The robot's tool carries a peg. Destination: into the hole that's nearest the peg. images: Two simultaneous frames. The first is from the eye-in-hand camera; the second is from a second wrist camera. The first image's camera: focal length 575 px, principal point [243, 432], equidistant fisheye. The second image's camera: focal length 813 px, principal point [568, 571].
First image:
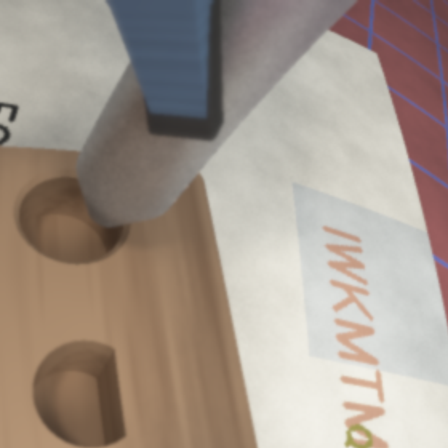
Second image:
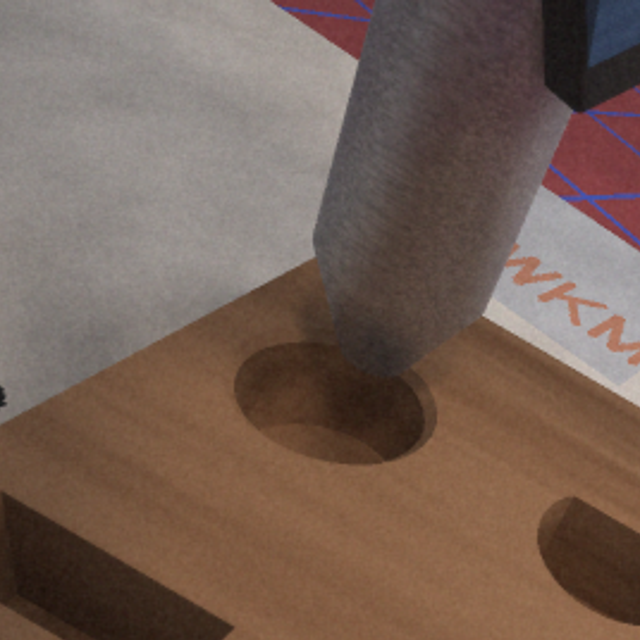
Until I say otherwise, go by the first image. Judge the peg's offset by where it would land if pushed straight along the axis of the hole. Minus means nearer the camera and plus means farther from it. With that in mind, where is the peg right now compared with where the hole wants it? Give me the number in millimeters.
+1.8 mm
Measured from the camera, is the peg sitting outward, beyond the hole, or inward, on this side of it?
Outward
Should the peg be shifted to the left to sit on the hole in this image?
Yes
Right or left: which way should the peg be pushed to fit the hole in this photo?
It should be pushed to the left.
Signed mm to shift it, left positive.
7.9 mm
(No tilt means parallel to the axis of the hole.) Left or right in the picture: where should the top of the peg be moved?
Left
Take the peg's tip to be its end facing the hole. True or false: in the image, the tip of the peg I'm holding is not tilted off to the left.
False
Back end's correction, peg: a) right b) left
b
